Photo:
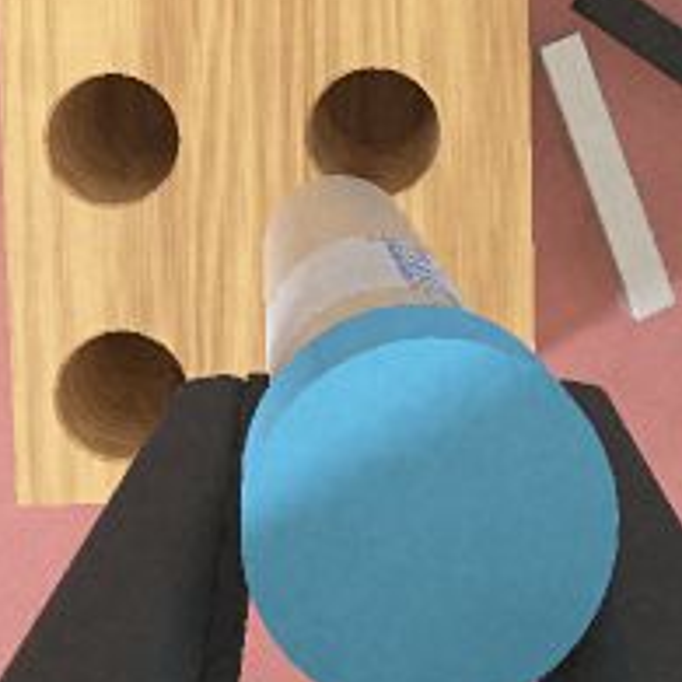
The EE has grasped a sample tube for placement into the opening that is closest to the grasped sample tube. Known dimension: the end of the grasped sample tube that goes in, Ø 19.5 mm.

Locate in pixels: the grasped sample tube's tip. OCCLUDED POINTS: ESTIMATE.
(338, 248)

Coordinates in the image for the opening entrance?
(374, 133)

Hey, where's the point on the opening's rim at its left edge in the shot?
(308, 133)

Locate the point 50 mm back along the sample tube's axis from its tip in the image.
(364, 326)

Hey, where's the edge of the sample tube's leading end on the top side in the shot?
(337, 182)

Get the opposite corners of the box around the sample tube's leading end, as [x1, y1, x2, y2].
[271, 182, 404, 315]

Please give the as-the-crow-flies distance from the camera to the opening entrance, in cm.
24.9 cm

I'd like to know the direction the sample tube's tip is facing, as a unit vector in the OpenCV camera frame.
[-0.10, 0.00, 1.00]

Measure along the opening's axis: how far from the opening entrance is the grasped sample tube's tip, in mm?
Hard to tell when looking along the axis: probably 37 to 63 mm. A look from the side would settle it.

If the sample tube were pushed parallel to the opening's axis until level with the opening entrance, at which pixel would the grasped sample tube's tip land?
(347, 188)

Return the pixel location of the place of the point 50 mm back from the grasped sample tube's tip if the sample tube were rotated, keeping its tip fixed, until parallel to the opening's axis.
(320, 363)

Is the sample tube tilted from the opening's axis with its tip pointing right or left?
left

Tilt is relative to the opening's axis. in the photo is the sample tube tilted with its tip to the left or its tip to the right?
left

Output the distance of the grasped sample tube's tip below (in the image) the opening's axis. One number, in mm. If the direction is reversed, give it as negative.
8.8

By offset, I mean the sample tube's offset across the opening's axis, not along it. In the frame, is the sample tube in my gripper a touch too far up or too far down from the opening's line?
down

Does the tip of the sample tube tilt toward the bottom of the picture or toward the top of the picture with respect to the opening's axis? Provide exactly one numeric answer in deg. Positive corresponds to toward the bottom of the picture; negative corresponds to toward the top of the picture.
4

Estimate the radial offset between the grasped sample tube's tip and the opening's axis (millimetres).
9.8 mm
